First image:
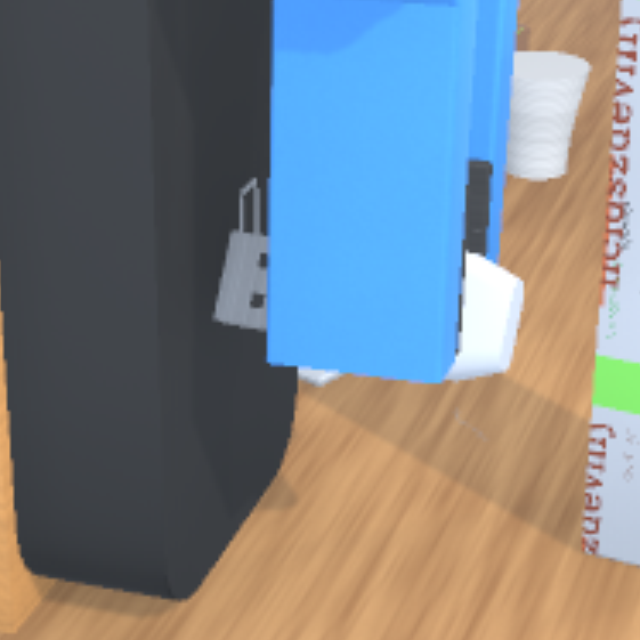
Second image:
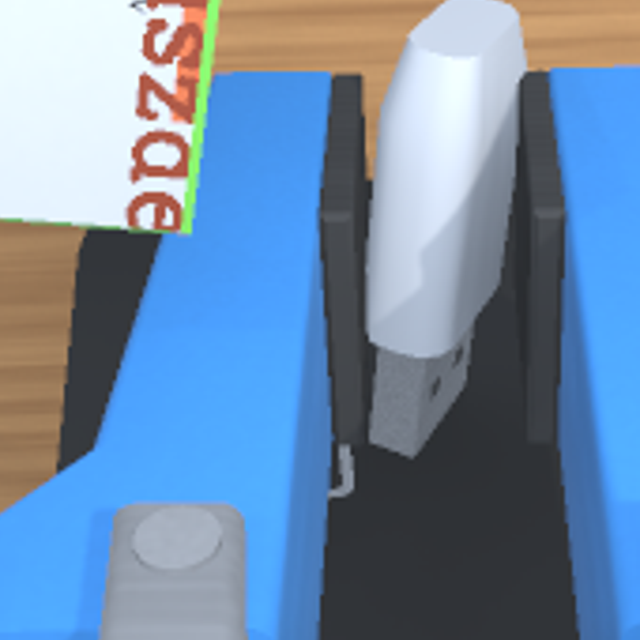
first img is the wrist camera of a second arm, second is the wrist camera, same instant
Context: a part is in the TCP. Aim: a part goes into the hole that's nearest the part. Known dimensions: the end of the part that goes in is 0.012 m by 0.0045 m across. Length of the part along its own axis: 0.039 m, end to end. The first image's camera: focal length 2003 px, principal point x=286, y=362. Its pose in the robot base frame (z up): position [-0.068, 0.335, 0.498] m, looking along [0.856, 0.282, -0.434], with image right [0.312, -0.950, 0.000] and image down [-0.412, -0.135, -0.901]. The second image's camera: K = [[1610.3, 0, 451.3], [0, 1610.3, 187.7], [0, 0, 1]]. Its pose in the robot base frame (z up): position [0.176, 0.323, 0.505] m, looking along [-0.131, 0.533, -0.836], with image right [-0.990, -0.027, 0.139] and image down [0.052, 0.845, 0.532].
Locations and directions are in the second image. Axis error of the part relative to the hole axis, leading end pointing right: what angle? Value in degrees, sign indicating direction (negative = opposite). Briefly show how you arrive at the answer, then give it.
Leading end at x=418, y=413
30 mm back along its center line: x=452, y=127
If it were straight, that would be at x=423, y=128
The difference has a component of 29.0 px right
At about 12.31 px/mm, that's 29.0 / 12.31 = 2.4 mm
Its back end leans asin(2.4 / 30) = 5° that way, so its leading end points left
Answer: -5
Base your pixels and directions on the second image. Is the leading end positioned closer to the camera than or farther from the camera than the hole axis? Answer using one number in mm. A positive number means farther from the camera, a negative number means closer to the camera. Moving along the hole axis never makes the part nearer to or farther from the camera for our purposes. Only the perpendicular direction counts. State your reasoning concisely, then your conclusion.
The second image: leading end at x=418, y=413, hole at x=308, y=442
The first image: leading end at x=227, y=277, hole at x=248, y=234
Let g be the gap along the axis, d the offset away from the second image's camera, and s the offset to the right in the second image
s ≈ 9.9 mm
In the second image it looks 2.1 mm out along the axis: 0.75 g + 0.66 d - 0.03 s = 2.1
In the first image it looks 6.0 mm across the axis (down is positive): 0.95 d + 0.31 s = 6.0
Solving: g = 0.5 mm, d = 3.1 mm
Answer: 3.1
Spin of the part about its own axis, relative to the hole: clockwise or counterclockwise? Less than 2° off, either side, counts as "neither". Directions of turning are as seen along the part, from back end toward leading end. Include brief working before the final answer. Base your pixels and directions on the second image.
Across its leading end, its midline runs from x=395, y=405 to x=440, y=421
Matched to the hole, that would run from x=393, y=413 to x=442, y=413
So it's rolled about 31° clockwise
Answer: clockwise
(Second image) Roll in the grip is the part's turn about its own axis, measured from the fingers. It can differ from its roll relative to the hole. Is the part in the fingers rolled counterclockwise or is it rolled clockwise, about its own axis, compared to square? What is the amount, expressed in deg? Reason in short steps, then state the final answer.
Across its leading end, its midline runs from x=395, y=405 to x=440, y=421
Square in the fingers, that would run from x=393, y=411 to x=442, y=415
So it's rolled about 24° clockwise
Answer: 24° clockwise
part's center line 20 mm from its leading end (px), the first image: x=369, y=301
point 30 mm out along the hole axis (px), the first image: x=463, y=260
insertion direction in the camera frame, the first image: [-0.95, -0.13, 0.28]
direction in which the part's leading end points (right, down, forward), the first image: [-0.92, -0.17, 0.35]
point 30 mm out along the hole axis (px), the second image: x=300, y=153
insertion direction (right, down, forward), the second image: [-0.03, 0.85, 0.53]
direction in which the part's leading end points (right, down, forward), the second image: [-0.10, 0.85, 0.52]
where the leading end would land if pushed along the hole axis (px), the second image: x=417, y=418
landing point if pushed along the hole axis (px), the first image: x=223, y=276
